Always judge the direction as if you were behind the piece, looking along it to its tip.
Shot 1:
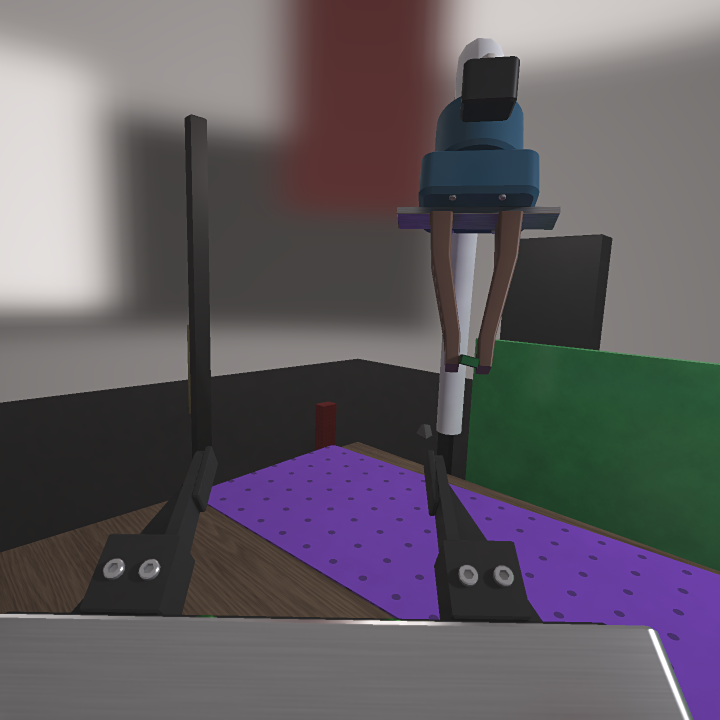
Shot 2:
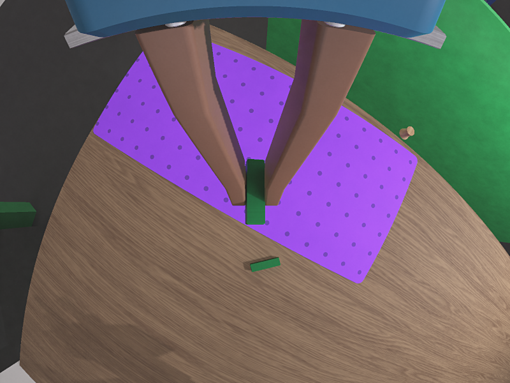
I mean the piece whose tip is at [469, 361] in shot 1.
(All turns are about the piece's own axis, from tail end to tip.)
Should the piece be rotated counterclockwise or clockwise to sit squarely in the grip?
Clockwise
